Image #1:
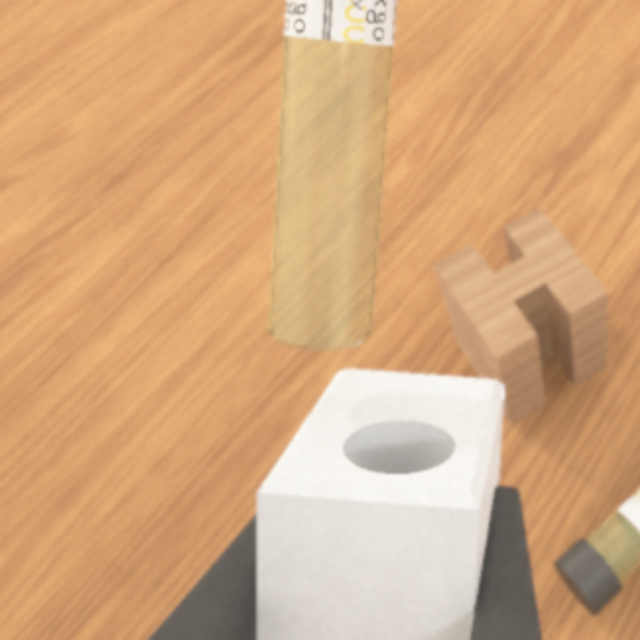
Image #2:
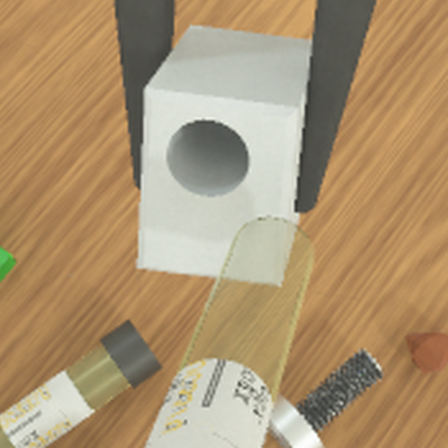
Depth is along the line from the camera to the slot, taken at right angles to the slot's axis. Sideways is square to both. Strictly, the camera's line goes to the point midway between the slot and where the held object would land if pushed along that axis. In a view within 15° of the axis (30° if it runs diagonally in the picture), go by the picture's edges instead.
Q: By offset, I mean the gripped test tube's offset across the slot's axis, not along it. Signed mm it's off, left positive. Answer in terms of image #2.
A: -17.5 mm
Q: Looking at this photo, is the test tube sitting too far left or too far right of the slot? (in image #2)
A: It's sitting too far right.
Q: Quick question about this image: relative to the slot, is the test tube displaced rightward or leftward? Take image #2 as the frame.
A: It's displaced rightward.
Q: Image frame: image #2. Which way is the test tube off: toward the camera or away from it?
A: Away from the camera, 7.7 mm.
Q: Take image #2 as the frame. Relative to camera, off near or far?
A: Far
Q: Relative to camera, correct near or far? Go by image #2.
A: Near
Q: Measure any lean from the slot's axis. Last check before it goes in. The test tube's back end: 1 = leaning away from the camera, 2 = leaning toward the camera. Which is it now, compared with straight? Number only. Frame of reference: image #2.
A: 1
